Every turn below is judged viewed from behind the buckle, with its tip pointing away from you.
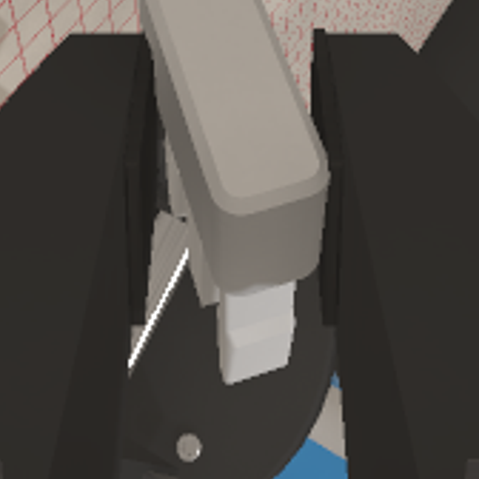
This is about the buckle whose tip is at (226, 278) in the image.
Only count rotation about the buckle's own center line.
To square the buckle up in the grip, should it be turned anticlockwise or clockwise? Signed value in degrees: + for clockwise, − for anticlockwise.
18
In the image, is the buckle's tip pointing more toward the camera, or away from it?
away
